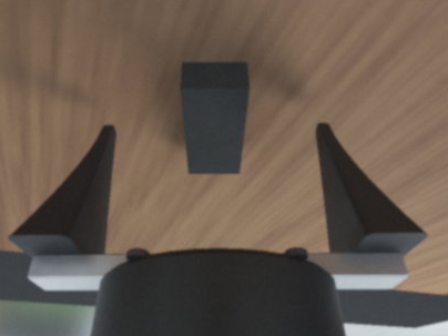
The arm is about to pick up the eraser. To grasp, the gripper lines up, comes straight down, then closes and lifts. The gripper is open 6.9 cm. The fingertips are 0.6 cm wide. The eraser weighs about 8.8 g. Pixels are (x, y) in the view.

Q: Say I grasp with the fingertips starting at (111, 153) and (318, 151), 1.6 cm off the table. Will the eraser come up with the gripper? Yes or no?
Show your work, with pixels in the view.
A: Way in: clear.
Between the pads: nothing. They close 0.5 cm short of it.
Answer: No
